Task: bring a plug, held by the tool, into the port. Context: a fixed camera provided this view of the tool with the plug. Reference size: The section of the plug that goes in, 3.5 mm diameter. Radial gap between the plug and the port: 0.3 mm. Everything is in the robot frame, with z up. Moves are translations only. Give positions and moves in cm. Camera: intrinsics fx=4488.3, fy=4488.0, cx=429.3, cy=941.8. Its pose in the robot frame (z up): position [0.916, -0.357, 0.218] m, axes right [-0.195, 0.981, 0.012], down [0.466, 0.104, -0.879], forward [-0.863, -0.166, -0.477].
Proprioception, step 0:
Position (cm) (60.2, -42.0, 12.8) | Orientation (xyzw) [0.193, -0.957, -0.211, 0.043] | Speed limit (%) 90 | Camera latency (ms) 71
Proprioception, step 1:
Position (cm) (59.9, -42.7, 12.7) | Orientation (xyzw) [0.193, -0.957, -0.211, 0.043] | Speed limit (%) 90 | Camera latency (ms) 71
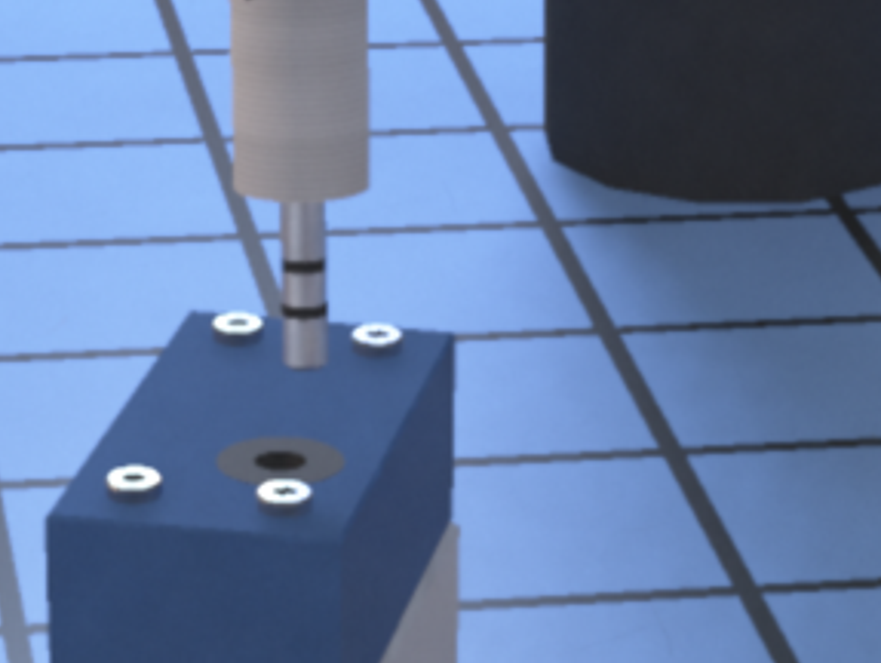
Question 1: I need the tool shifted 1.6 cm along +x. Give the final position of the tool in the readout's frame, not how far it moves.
(61.5, -42.7, 12.7)
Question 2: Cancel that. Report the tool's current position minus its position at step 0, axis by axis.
(-0.3, -0.7, -0.1)
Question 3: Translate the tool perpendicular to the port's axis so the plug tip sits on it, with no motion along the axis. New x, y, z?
(60.0, -42.9, 12.7)
